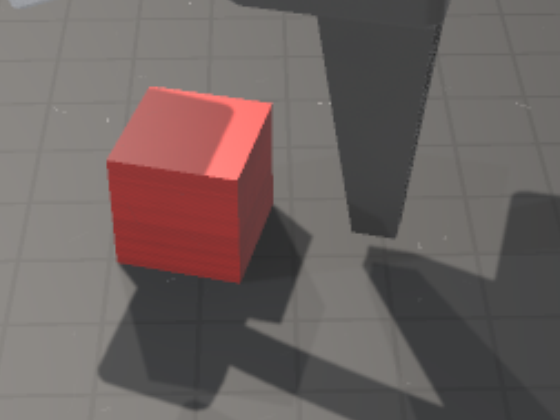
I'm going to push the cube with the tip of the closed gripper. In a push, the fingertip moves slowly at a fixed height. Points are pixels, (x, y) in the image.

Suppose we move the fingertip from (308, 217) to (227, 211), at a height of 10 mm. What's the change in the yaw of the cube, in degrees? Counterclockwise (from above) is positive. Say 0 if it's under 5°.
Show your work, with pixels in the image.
In the image, it goes mostly left.
The center of mass is at (194, 183). Projected to the push's height, it's at (195, 209).
The push's line passes through the center of mass.
Pushing left, through the center of mass, slides it with almost no turn.
Answer: 0
